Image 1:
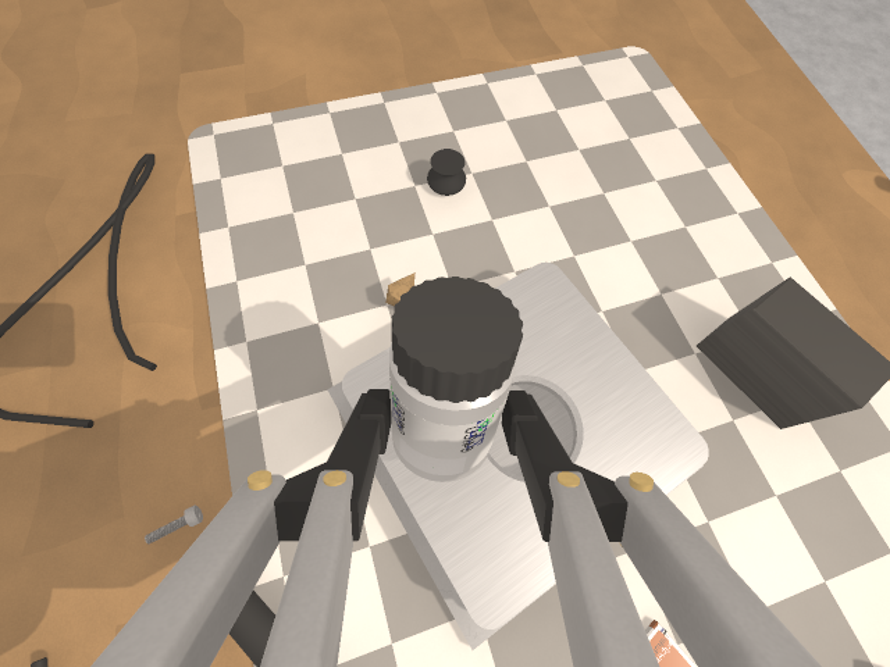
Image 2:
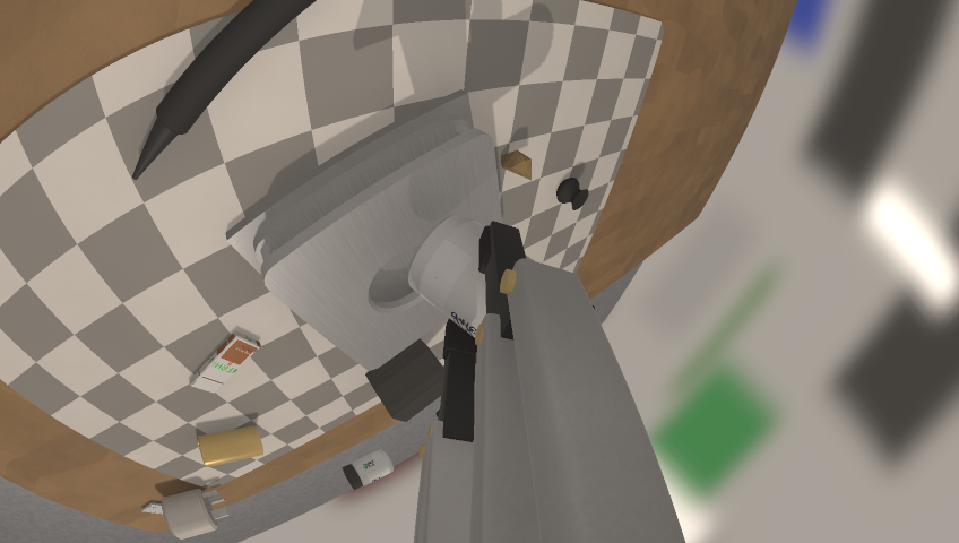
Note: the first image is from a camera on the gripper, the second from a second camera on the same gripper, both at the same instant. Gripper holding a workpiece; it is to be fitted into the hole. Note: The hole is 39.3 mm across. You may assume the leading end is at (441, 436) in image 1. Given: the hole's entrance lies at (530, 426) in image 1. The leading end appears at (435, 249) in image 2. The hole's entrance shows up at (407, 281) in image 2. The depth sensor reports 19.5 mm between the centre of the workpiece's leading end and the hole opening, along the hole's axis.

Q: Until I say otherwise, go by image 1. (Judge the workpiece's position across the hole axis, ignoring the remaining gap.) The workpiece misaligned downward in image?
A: Yes
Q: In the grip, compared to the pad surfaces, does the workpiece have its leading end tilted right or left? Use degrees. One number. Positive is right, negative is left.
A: -3
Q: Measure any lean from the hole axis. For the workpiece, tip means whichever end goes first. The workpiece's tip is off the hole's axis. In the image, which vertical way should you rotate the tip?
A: Up
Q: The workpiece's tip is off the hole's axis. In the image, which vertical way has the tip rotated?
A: Down
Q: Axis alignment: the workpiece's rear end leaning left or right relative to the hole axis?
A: Right
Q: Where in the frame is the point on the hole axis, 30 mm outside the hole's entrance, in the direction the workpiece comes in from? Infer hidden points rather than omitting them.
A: (549, 409)
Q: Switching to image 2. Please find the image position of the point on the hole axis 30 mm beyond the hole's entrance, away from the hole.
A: (441, 325)
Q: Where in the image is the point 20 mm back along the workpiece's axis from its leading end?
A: (477, 279)
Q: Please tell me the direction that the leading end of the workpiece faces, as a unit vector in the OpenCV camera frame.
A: [-0.79, -0.57, 0.24]
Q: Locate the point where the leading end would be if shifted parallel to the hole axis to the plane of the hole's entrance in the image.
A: (410, 221)
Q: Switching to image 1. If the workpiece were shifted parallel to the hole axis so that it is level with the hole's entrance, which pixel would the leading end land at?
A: (440, 444)
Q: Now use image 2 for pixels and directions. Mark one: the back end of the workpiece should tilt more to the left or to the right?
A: left
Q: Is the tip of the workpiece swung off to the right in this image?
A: No.
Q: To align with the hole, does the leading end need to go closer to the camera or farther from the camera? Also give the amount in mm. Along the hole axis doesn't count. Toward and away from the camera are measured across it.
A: Farther, 32.2 mm
